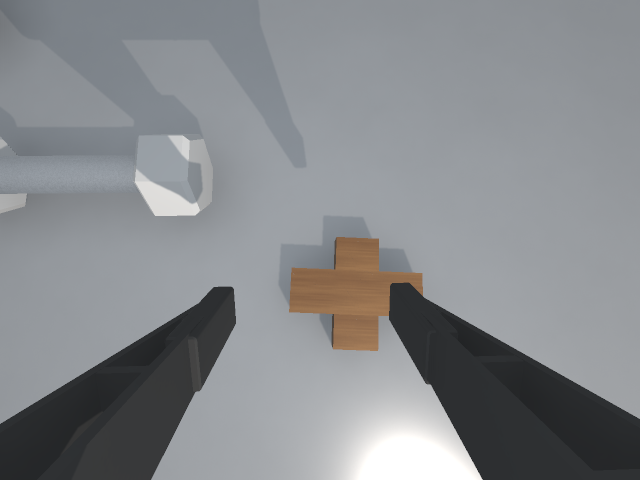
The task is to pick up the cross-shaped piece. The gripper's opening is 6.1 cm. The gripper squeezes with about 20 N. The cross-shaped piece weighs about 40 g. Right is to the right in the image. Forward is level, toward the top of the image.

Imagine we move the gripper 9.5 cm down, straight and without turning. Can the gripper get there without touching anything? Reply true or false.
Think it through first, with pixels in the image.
Path of the gripper's tip: [312, 303] to [312, 297]
Height above the table: 9.4 cm to -0.1 cm
After 7.4 cm, a finger hits the cross-shaped piece at [371, 307].
Answer: false

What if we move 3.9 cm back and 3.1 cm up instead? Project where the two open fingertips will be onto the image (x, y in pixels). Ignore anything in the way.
[200, 459] and [422, 451]

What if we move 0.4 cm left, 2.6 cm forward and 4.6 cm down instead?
[250, 254] and [359, 252]

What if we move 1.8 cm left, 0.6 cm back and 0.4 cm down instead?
[192, 320] and [343, 316]

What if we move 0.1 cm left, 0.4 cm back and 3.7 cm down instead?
[251, 309] and [369, 307]

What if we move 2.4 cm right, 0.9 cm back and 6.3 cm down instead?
[302, 314] and [403, 312]

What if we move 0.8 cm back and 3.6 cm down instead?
[252, 318] and [372, 315]

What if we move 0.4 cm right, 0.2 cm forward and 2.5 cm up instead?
[228, 304] and [421, 300]

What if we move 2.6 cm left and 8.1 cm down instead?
[226, 298] and [319, 296]
